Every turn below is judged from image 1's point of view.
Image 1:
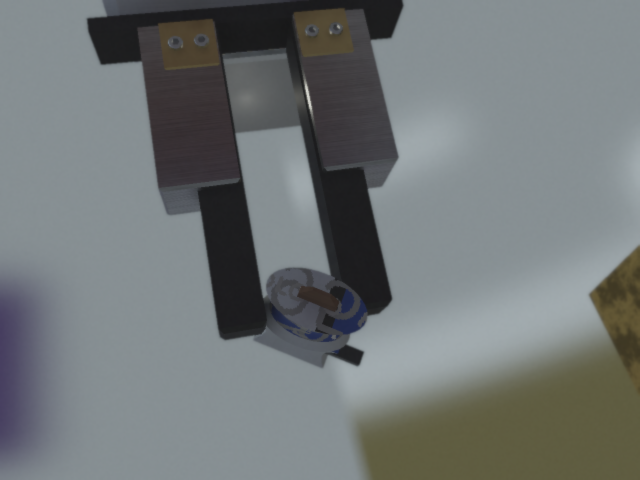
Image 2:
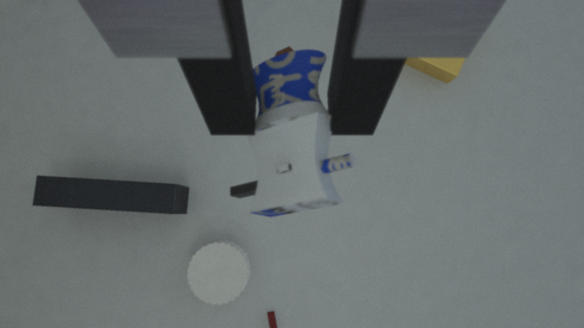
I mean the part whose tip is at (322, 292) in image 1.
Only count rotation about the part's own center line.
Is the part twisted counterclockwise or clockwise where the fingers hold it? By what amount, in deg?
clockwise, 31.6°
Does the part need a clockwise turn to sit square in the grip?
no
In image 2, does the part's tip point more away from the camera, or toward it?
away
